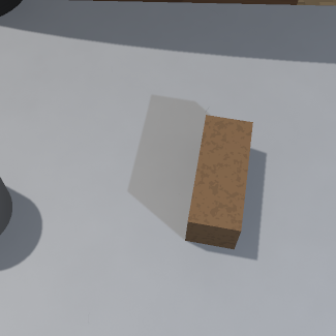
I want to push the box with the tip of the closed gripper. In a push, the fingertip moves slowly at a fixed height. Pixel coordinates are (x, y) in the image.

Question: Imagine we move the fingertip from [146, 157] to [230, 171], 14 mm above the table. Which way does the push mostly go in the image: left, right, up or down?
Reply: right

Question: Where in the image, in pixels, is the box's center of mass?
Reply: [219, 180]

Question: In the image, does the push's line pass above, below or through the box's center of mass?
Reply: Above it

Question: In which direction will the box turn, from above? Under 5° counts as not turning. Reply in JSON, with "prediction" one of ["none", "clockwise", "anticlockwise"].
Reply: {"prediction": "clockwise"}
